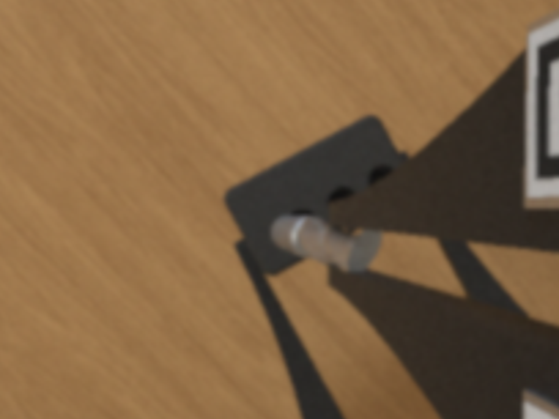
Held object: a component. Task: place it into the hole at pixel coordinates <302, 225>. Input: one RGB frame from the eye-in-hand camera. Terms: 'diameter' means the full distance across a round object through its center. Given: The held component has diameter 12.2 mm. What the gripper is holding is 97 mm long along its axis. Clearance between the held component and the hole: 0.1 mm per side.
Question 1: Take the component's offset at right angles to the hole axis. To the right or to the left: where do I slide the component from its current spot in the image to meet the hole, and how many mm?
To the right, 5.9 mm

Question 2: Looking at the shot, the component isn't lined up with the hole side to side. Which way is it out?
Left

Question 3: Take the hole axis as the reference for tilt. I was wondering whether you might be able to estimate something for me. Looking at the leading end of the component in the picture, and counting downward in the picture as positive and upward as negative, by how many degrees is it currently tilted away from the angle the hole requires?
-3.5°

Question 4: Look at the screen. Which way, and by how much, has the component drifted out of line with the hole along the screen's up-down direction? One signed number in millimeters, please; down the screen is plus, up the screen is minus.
+3.0 mm

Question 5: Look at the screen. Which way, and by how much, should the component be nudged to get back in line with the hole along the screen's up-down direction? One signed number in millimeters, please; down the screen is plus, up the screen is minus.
-3.0 mm

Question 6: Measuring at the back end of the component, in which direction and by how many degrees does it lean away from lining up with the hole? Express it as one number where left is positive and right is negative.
-7.9°
